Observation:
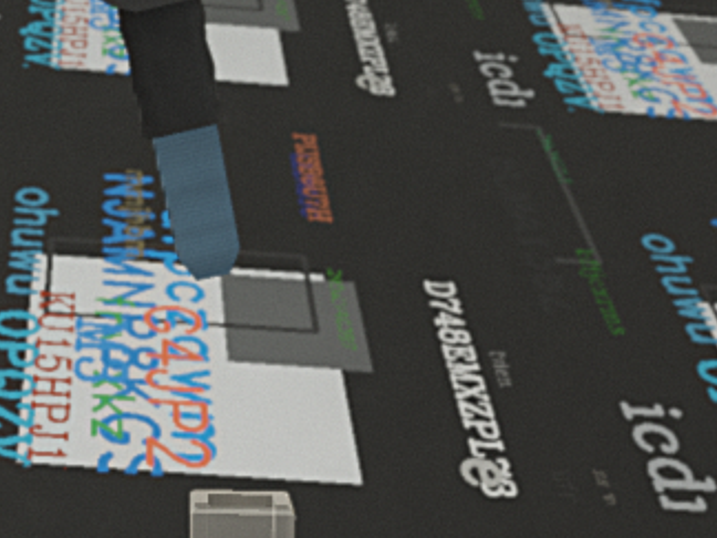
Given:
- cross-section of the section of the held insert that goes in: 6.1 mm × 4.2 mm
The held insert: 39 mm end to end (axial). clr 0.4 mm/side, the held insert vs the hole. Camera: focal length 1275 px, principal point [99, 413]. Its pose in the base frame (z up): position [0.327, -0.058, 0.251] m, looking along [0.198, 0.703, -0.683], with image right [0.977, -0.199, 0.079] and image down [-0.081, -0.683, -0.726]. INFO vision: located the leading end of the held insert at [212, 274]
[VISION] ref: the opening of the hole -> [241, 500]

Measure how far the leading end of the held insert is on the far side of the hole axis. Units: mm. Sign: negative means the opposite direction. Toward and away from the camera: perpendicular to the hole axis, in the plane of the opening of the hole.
+0.2
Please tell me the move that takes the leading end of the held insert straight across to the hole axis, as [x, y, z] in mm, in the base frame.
[3.3, -1.2, 0.6]
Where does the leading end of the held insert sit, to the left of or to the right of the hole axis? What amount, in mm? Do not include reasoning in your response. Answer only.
left, 3.5 mm
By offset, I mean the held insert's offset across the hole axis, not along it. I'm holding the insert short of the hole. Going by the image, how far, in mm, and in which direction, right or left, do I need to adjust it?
3.5 mm, right
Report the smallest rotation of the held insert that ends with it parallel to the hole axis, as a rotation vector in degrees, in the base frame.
[-6, 12, -8]
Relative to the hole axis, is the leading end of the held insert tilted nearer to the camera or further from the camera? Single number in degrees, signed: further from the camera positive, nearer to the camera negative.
+10
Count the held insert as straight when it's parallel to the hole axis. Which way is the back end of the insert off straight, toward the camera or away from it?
Toward the camera, by 10°.
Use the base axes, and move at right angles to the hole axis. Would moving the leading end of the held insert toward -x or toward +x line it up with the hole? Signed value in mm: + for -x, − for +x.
-3.3
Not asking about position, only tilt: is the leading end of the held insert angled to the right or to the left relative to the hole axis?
right
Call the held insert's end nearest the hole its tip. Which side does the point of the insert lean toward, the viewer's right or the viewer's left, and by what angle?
The viewer's right, 12°
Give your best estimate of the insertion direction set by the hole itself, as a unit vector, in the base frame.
[-0.05, -0.54, -0.84]
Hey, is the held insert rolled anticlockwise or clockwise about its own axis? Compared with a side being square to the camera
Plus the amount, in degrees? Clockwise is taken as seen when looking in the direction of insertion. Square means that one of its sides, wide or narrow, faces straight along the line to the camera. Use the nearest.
anticlockwise, 4°
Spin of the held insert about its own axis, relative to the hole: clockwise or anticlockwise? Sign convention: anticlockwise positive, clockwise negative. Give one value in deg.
+5
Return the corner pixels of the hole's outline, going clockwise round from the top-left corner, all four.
[207, 493], [272, 494], [276, 506], [208, 505]
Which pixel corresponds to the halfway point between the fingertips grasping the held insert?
[161, 3]
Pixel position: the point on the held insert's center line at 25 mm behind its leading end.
[162, 26]
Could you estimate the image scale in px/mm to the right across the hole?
9.5
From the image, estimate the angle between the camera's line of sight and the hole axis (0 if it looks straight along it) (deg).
76°
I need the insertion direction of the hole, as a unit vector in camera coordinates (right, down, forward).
[0.00, 0.98, 0.18]
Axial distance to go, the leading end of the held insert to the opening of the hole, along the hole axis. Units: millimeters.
23.6 mm
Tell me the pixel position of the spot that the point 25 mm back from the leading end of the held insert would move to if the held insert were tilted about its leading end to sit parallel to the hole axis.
[216, 21]
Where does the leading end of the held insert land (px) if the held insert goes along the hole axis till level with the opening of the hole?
[207, 498]
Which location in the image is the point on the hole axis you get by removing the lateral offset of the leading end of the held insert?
[246, 275]
